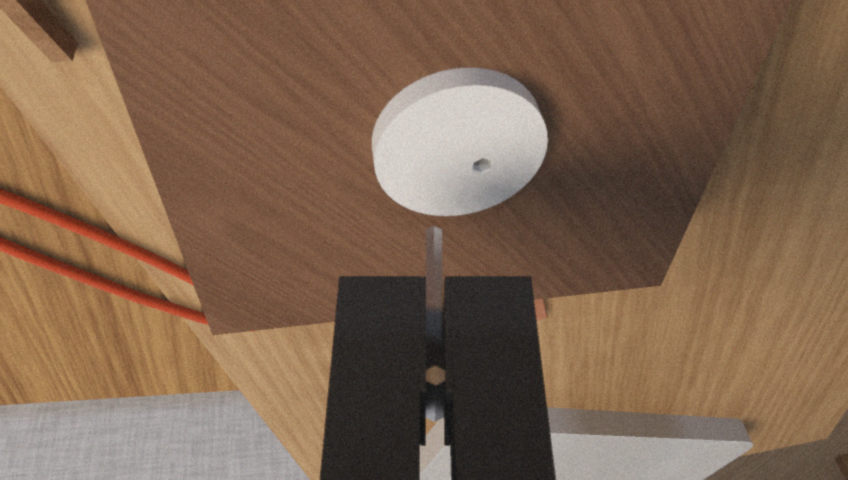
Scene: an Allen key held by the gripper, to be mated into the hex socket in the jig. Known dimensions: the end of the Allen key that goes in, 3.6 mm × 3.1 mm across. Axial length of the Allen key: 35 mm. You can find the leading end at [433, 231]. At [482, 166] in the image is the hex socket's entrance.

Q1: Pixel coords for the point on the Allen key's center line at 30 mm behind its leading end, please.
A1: [435, 363]
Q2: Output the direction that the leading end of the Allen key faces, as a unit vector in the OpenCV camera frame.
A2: [0.00, -0.76, 0.65]
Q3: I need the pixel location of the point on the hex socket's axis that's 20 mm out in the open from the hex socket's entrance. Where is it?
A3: [502, 237]
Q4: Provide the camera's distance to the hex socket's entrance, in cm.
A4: 15.3 cm
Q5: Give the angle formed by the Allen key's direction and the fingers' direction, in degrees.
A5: 0 deg
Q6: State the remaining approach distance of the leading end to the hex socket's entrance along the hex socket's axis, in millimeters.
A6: 15.5 mm
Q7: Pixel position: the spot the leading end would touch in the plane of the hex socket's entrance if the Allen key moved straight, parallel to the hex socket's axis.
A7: [422, 176]
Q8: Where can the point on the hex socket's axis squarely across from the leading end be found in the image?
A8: [497, 219]
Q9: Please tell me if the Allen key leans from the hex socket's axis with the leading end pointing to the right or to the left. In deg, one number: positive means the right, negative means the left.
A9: +8
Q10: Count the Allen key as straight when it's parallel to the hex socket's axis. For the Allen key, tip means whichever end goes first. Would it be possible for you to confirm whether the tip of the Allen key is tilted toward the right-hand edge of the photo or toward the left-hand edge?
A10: It is tilted toward the right-hand edge.
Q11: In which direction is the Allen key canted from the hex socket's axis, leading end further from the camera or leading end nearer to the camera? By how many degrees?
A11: Further, 2 deg
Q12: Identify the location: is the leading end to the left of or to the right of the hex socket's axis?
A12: Left
